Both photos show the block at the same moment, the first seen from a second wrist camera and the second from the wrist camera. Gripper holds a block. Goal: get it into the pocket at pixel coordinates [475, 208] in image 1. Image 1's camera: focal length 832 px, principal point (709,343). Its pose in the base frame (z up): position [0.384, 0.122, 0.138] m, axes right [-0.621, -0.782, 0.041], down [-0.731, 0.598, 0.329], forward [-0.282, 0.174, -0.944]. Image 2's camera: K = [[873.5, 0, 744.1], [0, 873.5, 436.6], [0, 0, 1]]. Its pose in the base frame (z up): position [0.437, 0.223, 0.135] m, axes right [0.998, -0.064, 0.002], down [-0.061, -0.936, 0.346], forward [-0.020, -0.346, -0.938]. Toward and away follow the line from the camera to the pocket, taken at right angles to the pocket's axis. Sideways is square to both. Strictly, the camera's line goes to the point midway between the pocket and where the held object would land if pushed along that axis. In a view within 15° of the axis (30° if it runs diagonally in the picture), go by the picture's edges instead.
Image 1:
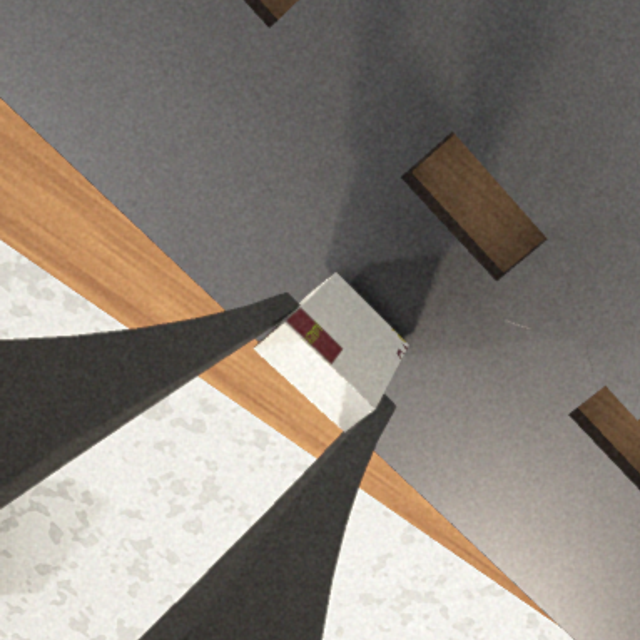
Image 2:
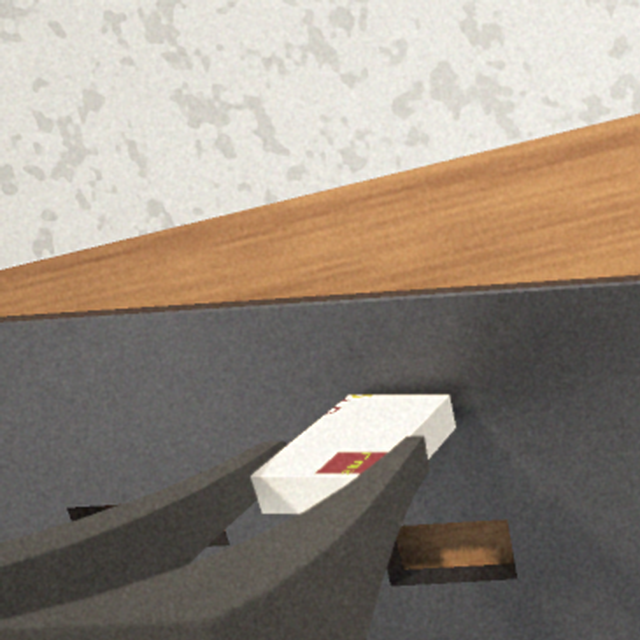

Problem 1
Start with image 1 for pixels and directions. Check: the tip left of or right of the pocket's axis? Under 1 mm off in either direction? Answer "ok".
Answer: Left
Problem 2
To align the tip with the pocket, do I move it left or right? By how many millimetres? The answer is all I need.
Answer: 19 mm right
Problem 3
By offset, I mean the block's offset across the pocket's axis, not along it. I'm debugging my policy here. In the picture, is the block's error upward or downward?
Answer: Downward
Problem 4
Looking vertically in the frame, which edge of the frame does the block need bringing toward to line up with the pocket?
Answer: The top edge
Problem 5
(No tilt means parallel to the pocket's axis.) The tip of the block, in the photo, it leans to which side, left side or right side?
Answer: left
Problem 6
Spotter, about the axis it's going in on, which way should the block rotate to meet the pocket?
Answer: Counterclockwise
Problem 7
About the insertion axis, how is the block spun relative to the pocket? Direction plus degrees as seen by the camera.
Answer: CW 1.7°
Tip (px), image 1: (360,319)
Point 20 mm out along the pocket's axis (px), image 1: (440,235)
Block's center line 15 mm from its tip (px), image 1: (336,351)
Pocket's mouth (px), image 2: (448,553)
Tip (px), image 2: (402,411)
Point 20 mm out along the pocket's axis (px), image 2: (403,620)
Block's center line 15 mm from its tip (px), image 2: (355,457)
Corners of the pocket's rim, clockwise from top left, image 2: (376,527), (507,519), (517,579), (390,586)
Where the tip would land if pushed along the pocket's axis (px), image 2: (408,406)
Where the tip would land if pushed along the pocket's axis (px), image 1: (365,314)
